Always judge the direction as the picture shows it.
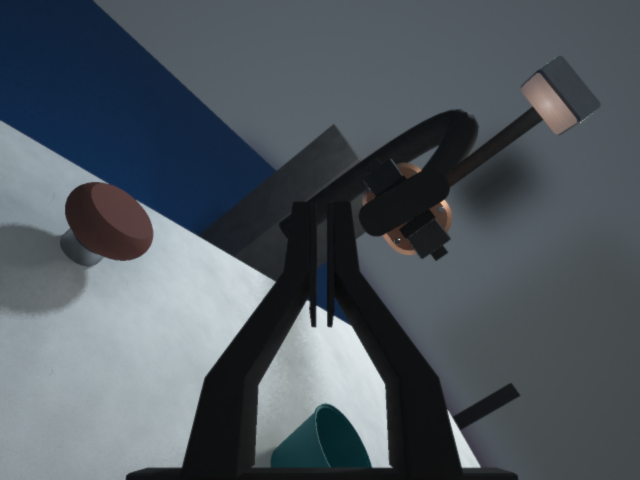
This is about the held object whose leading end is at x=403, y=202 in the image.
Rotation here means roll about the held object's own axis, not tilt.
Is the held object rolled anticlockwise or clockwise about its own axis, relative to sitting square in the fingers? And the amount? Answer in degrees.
6° clockwise
